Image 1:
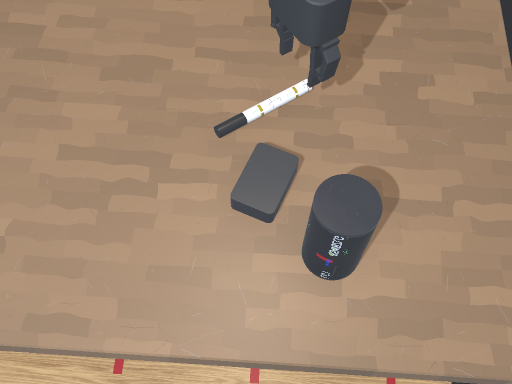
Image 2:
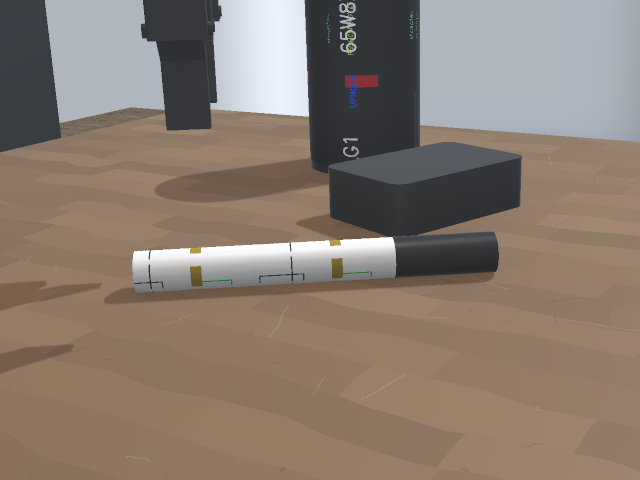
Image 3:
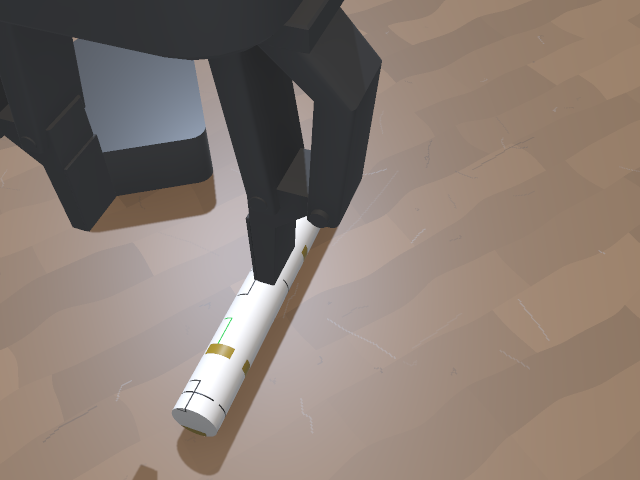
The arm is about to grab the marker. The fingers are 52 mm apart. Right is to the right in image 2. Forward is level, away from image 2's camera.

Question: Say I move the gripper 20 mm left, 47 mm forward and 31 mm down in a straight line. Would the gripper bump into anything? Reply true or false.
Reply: false
